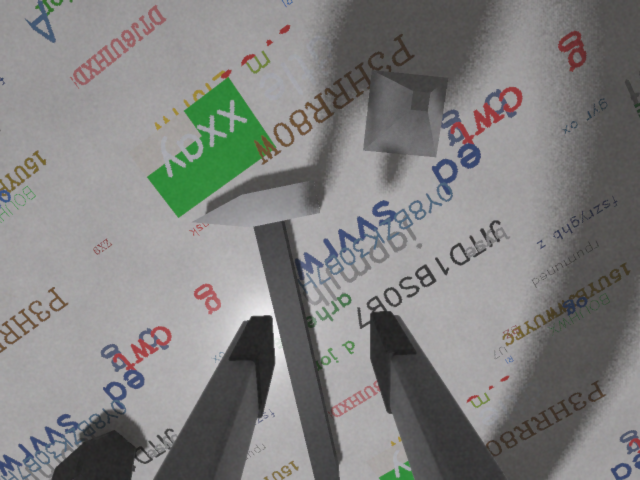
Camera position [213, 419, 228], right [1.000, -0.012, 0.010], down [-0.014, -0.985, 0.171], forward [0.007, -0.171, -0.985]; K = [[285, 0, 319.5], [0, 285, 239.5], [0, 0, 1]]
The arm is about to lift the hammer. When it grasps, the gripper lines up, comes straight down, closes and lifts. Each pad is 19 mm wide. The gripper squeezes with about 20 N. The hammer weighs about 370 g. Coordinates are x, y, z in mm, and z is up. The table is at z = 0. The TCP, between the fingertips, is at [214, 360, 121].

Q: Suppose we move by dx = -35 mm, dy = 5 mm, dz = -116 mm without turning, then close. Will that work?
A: Yes

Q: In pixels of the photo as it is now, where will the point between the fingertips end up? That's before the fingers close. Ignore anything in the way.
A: [276, 259]

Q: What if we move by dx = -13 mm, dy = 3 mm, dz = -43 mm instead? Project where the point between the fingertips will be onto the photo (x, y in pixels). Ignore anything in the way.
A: [297, 293]

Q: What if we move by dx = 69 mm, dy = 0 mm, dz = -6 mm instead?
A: [483, 328]
